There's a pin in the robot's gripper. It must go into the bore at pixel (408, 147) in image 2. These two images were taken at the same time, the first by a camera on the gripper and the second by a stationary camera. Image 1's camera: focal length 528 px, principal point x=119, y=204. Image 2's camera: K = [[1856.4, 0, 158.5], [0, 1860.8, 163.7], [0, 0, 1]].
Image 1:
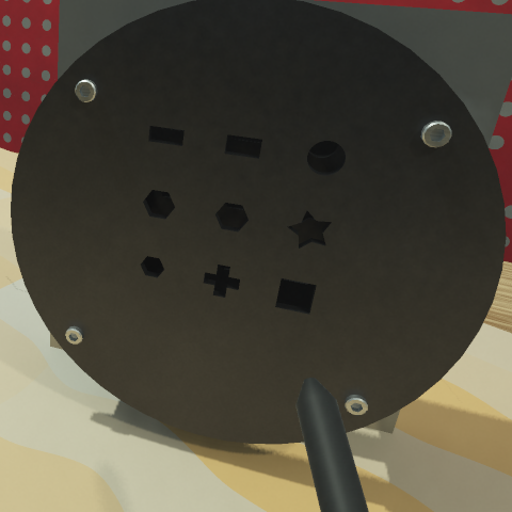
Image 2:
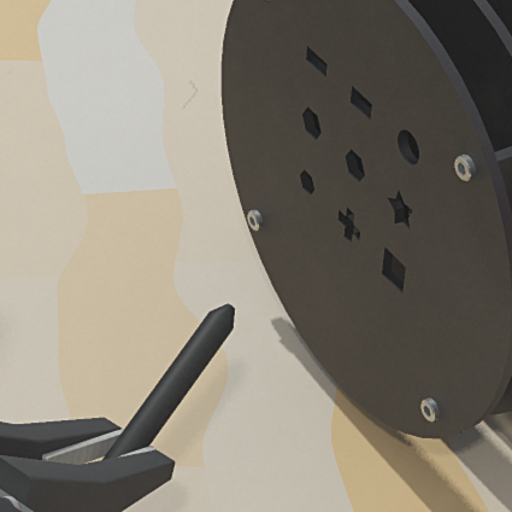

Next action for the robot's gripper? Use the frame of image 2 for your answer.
Swing the pin's back end 33 deg toward the top of the picture and 8 deg nearer to the camera, pivoting on its tip. Shift the pin 21 mm toward the top of the picture and 21 mm nearer to the camera. Then guide it straight in.
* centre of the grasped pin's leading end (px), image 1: x=310, y=380
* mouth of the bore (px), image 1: x=326, y=158
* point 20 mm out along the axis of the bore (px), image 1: x=331, y=182
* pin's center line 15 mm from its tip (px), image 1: x=333, y=469
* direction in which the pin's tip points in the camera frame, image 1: [-0.02, -0.75, 0.66]
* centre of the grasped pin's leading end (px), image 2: x=231, y=306
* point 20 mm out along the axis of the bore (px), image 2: x=337, y=172
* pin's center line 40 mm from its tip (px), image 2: x=131, y=444
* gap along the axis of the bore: 48 mm
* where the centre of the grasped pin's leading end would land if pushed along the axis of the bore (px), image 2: x=398, y=243
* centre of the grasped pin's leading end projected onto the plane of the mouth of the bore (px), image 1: x=303, y=266
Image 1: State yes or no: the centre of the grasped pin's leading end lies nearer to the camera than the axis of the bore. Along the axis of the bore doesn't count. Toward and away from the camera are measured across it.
no
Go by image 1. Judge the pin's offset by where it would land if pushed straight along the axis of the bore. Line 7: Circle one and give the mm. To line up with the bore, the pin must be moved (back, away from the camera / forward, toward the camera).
Forward, toward the camera, 28 mm
